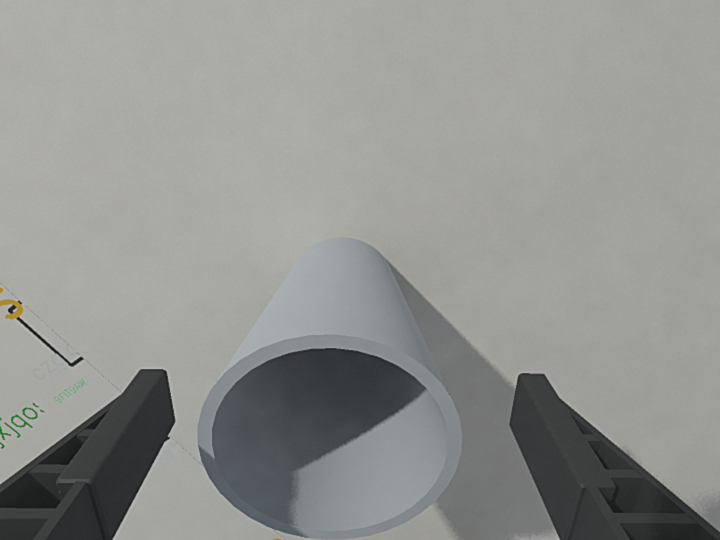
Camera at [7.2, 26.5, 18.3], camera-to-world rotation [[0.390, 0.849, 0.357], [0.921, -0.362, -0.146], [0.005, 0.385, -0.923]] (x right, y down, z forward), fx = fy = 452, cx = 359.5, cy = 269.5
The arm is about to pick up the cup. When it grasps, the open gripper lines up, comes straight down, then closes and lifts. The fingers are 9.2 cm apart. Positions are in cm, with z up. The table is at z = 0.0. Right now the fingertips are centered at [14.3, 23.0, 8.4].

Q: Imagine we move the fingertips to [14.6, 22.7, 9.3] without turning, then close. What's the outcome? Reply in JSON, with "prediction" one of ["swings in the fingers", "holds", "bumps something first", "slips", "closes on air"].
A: {"prediction": "holds"}

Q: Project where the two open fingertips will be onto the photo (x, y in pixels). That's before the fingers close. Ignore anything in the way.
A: [153, 430] and [514, 433]

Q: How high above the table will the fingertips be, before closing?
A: 9.3 cm

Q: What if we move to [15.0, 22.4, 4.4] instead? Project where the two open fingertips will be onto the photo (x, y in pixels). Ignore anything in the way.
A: [209, 346] and [465, 349]

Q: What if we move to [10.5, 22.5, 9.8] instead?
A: [29, 311] and [462, 316]
